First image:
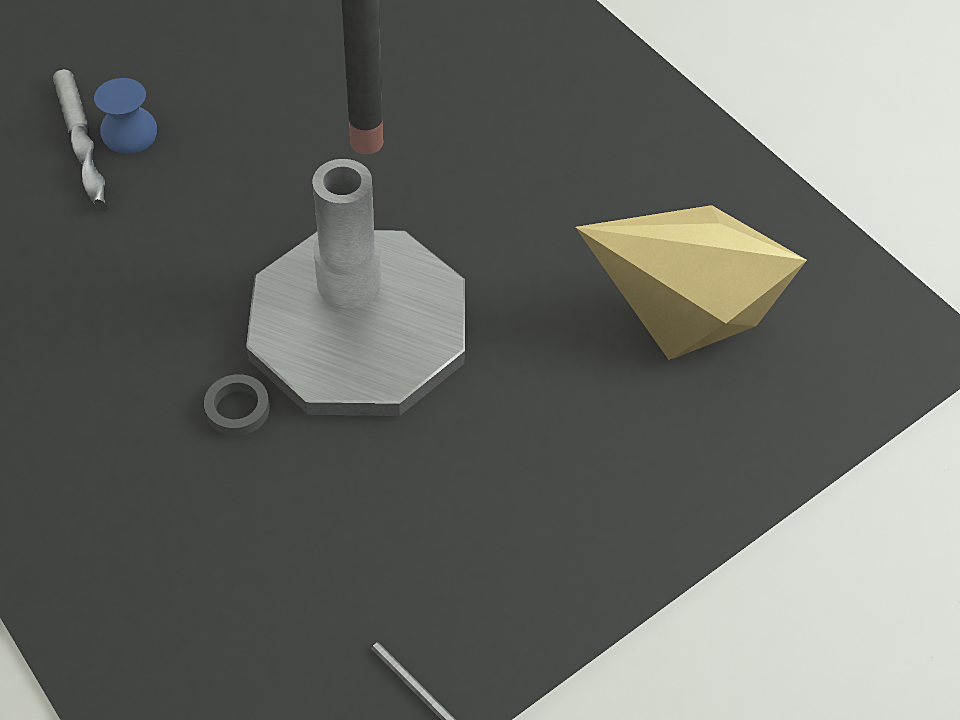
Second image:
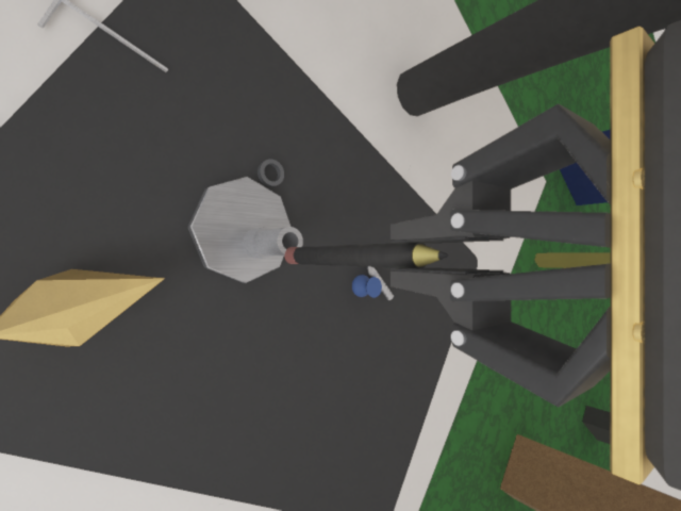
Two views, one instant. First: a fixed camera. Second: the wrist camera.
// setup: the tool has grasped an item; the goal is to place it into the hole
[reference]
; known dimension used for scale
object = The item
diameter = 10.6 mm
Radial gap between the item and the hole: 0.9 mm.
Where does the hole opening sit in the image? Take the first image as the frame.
(342, 180)

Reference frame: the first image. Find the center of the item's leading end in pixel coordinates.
(366, 144)

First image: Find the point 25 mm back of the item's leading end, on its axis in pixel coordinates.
(364, 87)

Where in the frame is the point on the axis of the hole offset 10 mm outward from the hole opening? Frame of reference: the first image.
(340, 159)

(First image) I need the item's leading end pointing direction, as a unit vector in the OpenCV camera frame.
[-0.04, 0.56, 0.83]

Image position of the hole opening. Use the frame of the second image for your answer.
(290, 241)

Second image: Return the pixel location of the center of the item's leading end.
(291, 255)

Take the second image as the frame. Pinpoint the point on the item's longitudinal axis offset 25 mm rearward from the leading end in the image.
(312, 255)

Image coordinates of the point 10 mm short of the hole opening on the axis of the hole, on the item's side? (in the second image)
(298, 240)

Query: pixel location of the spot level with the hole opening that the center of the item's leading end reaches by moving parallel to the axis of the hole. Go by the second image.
(283, 255)

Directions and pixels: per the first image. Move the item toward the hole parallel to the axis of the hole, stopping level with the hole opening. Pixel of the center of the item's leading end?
(367, 165)

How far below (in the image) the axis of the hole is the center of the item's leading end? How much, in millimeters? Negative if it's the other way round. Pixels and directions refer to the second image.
9

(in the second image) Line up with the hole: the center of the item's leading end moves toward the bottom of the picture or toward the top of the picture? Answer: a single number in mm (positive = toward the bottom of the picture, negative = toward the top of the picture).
-9

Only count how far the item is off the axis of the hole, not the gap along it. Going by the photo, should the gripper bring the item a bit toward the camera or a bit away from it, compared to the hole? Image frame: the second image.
A bit away from the camera, 5 mm.

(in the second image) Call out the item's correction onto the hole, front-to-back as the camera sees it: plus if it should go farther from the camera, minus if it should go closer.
+5 mm

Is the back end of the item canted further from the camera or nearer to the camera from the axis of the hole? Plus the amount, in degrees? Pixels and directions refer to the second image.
0°

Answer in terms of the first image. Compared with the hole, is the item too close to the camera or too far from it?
Too far

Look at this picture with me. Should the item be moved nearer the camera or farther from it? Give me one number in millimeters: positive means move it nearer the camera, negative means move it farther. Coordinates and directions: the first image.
+6 mm
